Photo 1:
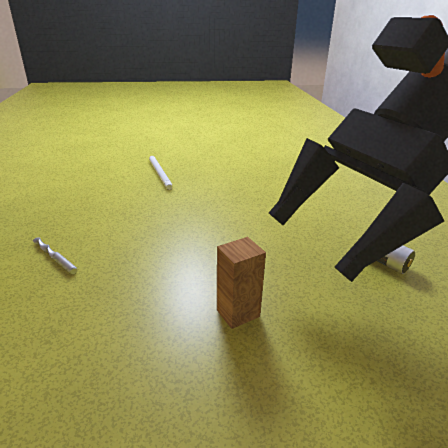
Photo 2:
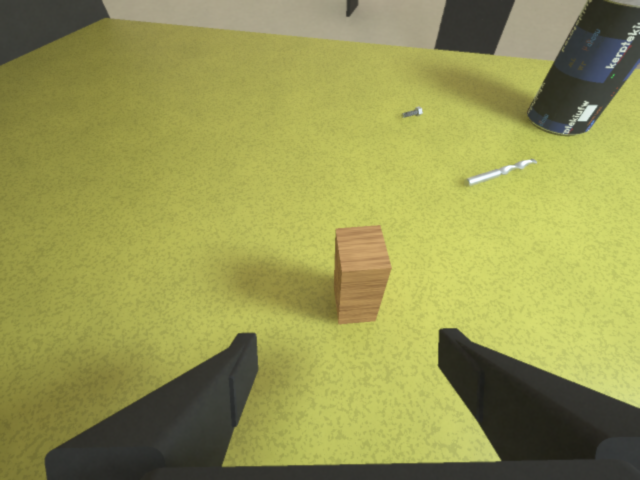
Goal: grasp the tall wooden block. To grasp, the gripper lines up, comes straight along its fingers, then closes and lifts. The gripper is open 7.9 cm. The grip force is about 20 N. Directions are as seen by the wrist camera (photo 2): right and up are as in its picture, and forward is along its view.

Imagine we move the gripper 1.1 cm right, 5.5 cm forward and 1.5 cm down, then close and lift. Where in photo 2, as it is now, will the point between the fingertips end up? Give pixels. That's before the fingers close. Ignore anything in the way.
(357, 342)

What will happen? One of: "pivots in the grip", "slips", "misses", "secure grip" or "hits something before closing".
misses
